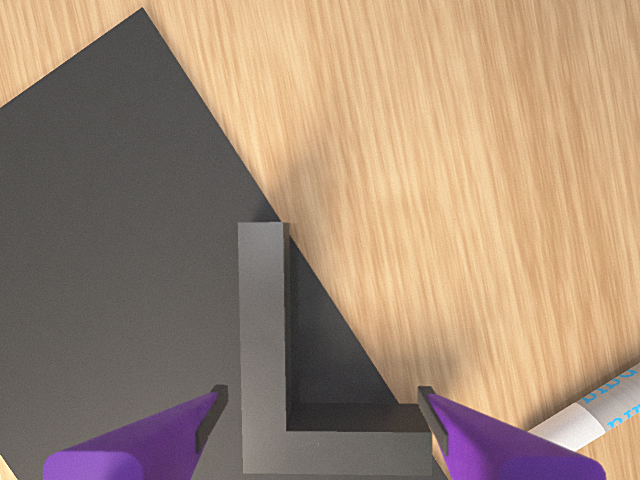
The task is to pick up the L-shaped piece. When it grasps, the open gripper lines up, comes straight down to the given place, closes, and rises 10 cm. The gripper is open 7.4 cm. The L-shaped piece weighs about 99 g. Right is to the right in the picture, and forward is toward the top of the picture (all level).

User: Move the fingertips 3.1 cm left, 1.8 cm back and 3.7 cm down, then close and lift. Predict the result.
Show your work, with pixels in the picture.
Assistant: Open fingertips: [195, 385] and [334, 385]
Their height above the table: 1.9 cm
Way in: clear.
The fingers overlap it by 0.5 cm from their tips.
Width at the pads: 2.2 cm
Once gripped, the pads press on it head-on.
Weight: about 99 g
Center of mass: [300, 375], 1.9 cm horizontally from the middle of where it's gripped
The pads can hold that.
Answer: It's held firmly, and lifts cleanly.

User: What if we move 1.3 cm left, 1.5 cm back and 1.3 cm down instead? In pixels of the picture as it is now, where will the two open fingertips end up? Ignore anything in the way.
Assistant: [210, 407] and [377, 409]

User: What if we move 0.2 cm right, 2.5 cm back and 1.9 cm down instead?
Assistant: [248, 423] and [408, 424]

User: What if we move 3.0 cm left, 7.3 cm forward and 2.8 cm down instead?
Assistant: [185, 212] and [337, 211]

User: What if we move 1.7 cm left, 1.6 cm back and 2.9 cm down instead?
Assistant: [216, 389] and [363, 390]
